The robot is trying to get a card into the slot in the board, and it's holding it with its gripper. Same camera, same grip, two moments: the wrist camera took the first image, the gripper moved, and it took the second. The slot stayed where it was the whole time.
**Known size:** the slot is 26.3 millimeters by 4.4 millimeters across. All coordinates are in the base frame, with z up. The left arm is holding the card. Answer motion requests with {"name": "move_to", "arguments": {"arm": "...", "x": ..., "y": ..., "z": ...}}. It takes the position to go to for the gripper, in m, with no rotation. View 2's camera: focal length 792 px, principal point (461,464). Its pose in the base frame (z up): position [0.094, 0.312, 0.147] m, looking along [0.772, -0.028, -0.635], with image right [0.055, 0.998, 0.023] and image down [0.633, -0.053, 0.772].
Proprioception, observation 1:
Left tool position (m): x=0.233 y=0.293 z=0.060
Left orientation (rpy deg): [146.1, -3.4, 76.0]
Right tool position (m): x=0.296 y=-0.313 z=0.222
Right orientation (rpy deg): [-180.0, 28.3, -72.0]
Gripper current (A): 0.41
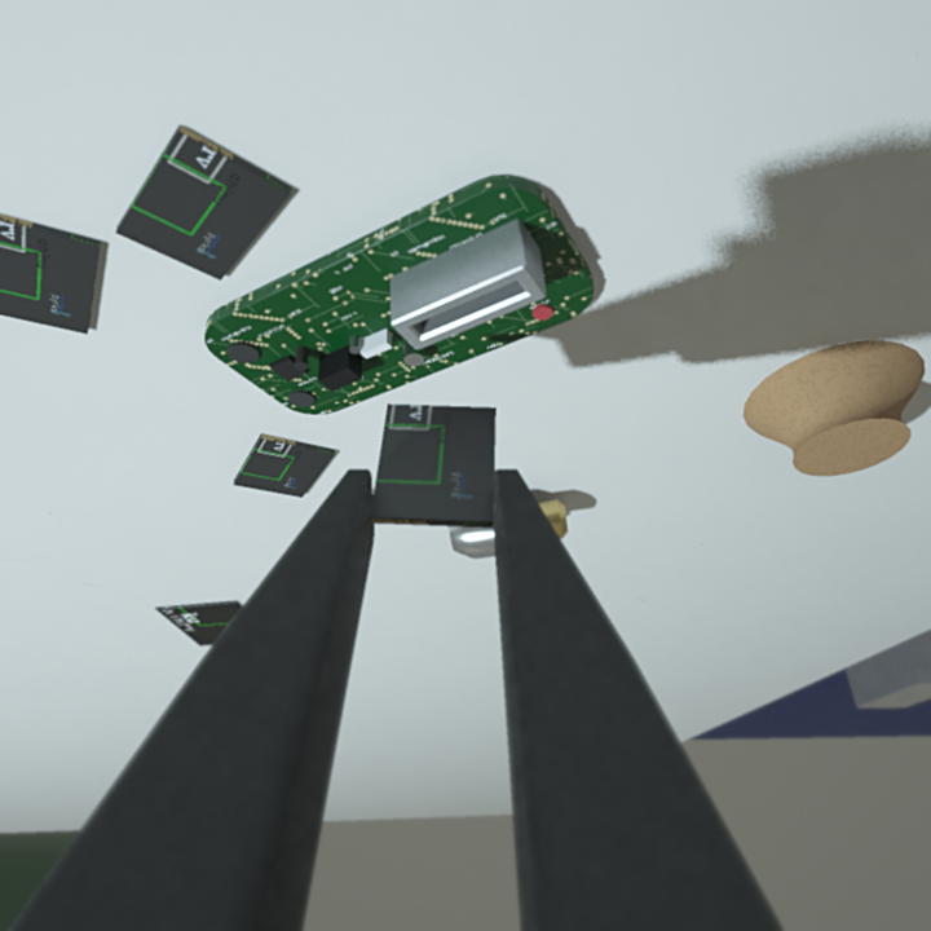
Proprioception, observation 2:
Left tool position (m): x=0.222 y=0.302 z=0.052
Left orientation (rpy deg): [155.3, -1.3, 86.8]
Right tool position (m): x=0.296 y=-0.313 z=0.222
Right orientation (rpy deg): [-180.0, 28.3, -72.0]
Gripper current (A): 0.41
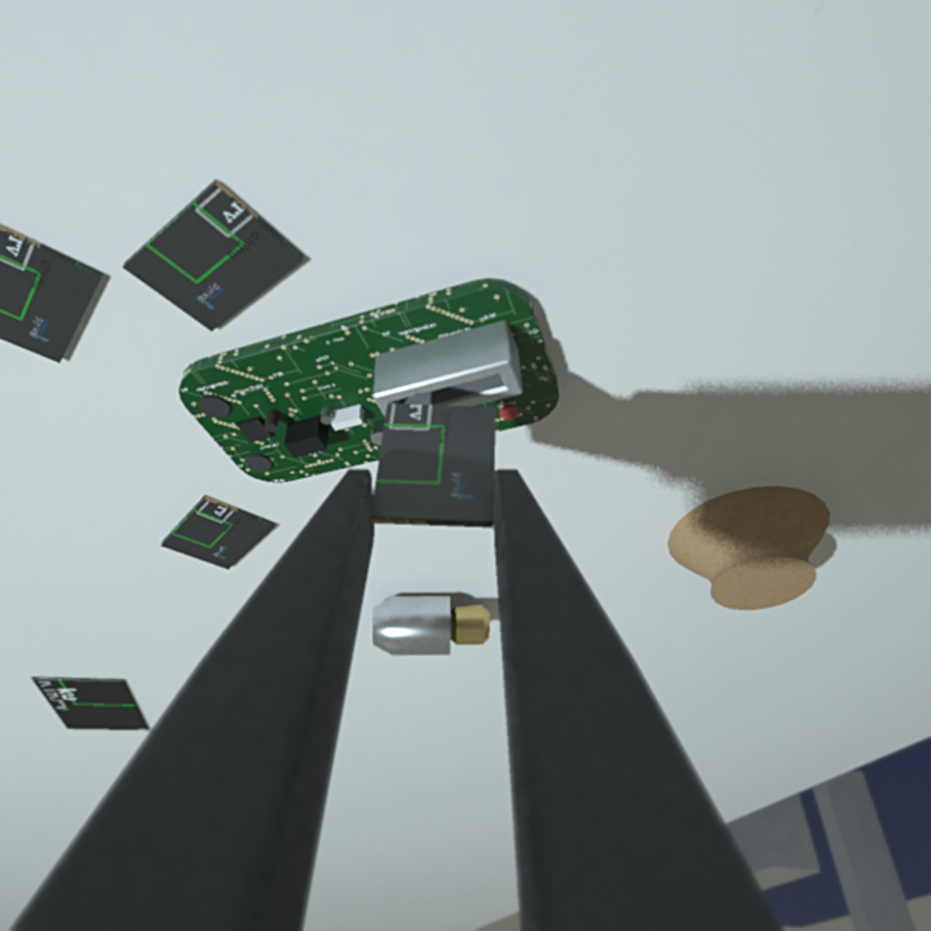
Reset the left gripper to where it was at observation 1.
{"name": "move_to", "arguments": {"arm": "left", "x": 0.233, "y": 0.293, "z": 0.060}}

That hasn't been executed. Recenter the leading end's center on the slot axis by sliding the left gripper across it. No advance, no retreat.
{"name": "move_to", "arguments": {"arm": "left", "x": 0.227, "y": 0.303, "z": 0.052}}

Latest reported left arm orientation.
[155.3, -1.3, 86.8]
